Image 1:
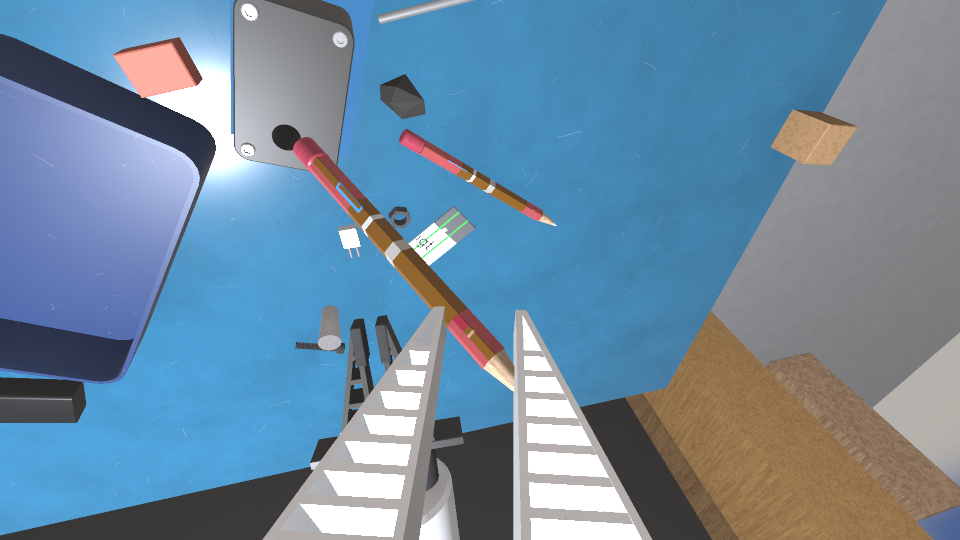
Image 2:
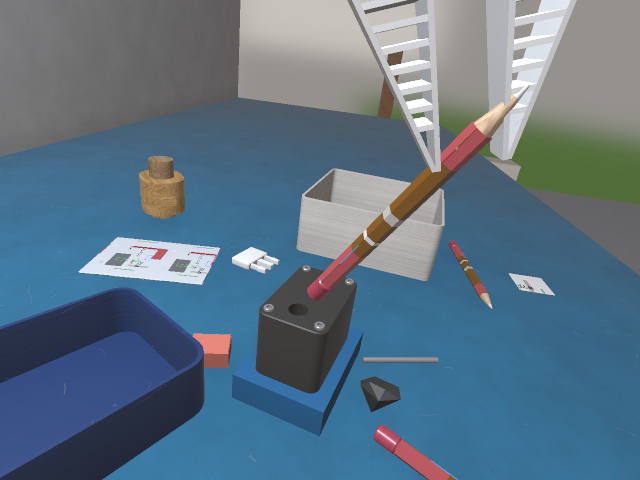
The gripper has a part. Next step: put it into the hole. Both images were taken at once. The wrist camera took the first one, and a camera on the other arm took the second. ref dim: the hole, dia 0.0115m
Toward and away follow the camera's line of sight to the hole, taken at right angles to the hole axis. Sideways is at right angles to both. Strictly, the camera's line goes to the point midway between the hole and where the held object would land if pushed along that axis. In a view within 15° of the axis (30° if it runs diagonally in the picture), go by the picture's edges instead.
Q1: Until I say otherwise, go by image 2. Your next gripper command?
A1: Swing the part's back end 26.3 degrees left and 18.0 degrees to the far side, pivoting on its leading end. Move the part 7.6 mm left. Then guide it straight in.
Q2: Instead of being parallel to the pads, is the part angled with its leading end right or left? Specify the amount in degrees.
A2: 43.7 degrees left
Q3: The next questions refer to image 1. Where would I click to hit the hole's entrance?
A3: (286, 137)
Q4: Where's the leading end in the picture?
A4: (303, 146)
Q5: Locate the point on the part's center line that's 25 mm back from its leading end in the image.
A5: (335, 181)
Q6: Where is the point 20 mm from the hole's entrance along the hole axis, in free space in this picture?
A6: (282, 157)
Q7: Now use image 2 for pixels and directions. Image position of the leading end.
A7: (313, 294)
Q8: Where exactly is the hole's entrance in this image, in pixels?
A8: (298, 309)
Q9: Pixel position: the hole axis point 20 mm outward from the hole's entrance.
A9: (301, 279)
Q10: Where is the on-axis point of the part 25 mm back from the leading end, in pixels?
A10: (339, 269)
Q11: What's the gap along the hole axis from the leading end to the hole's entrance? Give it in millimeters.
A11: 11.5 mm
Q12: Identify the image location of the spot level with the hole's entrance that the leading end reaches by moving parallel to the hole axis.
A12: (311, 311)
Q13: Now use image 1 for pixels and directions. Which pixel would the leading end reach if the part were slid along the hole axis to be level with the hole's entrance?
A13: (305, 135)
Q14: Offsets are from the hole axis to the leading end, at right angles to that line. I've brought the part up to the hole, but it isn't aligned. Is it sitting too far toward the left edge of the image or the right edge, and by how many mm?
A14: The right edge, 6.9 mm
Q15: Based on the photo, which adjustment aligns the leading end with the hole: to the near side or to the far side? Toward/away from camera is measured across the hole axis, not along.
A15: far side
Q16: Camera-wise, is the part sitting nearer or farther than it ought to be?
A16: nearer
